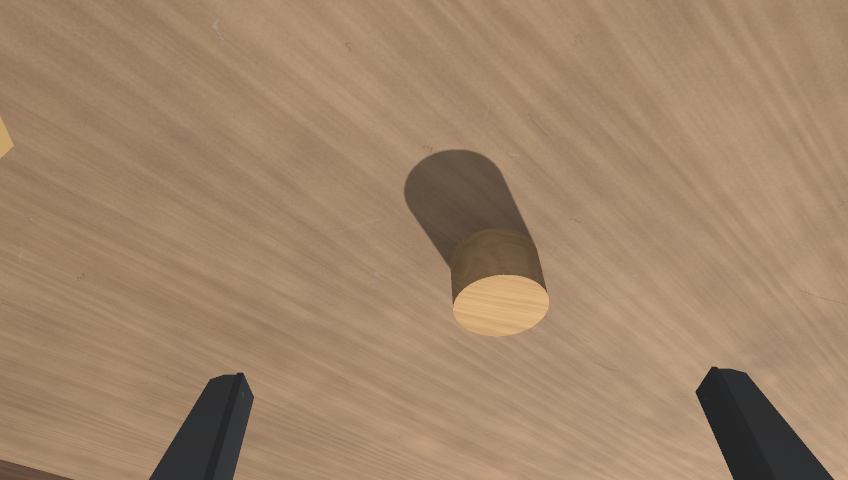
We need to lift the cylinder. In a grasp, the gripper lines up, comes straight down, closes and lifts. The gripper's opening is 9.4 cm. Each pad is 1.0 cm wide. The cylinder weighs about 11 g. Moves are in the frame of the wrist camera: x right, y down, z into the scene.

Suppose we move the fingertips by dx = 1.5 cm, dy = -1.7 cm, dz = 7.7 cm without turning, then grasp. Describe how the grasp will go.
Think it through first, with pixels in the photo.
Open fingertips: (363, 277) and (626, 274)
Their height above the table: 1.0 cm
Way in: clear.
The fingers overlap it by 1.3 cm from their tips.
Width at the pads: 3.2 cm
Once gripped, the pads press on it head-on.
Weight: about 11 g
Center of mass: (497, 283), 0.2 cm horizontally from the middle of where it's gripped
The pads can hold that.
Answer: It's held firmly, and lifts cleanly.

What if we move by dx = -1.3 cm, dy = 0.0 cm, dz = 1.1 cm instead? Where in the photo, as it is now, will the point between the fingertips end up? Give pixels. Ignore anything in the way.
(415, 368)

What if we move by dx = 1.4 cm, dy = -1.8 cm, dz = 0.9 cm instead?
(533, 290)

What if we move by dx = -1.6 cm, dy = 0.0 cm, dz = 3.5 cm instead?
(404, 346)
